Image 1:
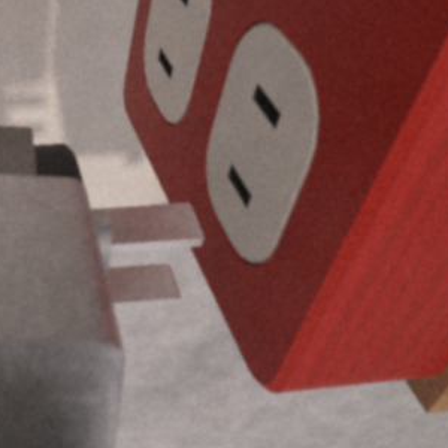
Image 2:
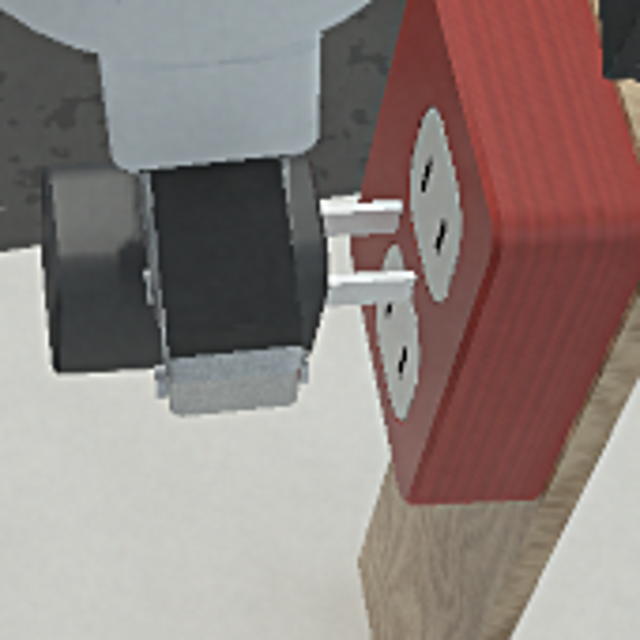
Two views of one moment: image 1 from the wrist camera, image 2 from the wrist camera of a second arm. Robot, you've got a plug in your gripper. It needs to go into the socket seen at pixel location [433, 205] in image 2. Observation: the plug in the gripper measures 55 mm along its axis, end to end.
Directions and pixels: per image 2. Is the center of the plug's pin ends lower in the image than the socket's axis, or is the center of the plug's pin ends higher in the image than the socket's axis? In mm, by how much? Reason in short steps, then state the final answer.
Tip at (406, 251), socket at (433, 205)
Gap along the axis ≈ 7.9 mm
Pushed straight in, it lands at (456, 249)
Its miss has a component of 44.4 px toward the bottom of the picture
Scale that way ≈ 6.49 px/mm
Offset = 44.4 / 6.49 = 6.8 mm
Answer: Lower, 6.8 mm
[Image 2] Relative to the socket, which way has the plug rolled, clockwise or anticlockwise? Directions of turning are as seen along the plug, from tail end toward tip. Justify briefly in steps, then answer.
Across its tip, its midline runs from (398, 212) to (413, 290)
Matched to the socket, that would run from (398, 215) to (414, 287)
So it's rolled about 6° clockwise
Answer: Clockwise
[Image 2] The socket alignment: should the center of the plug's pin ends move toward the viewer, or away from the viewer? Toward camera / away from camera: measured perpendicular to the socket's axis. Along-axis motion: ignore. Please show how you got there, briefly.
Image 2: tip at (406, 251), socket at (433, 205)
Image 1: tip at (185, 255), socket at (252, 147)
Let g be the gap along the axis, d the offset away from image 2's camera, and s the offset downward in image 2
s ≈ 6.8 mm
In image 2 it looks 4.2 mm out along the axis: 0.96 g + 0.26 d = 4.2
In image 1 it looks 14.0 mm across the axis (down is positive): -0.98 d + 0.21 s = 14.0
Solving: g = 7.8 mm, d = -12.8 mm
Answer: Away
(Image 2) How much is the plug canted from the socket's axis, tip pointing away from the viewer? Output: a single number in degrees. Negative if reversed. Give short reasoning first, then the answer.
If it were straight, the plug would be seen about 76° from end-on
It's seen about 76° from end-on
Its tail end leans 76 - 76 = 0°
Answer: 0
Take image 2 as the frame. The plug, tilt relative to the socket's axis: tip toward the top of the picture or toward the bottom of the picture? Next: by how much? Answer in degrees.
Up, 1 deg
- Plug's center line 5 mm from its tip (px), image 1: (150, 257)
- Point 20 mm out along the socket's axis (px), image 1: (102, 156)
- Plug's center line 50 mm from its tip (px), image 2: (81, 270)
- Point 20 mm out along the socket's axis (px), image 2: (310, 210)
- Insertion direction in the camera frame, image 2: [0.99, -0.06, 0.09]
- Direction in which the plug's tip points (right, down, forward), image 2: [0.99, -0.07, 0.08]
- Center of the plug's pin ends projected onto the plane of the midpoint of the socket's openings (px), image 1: (240, 250)
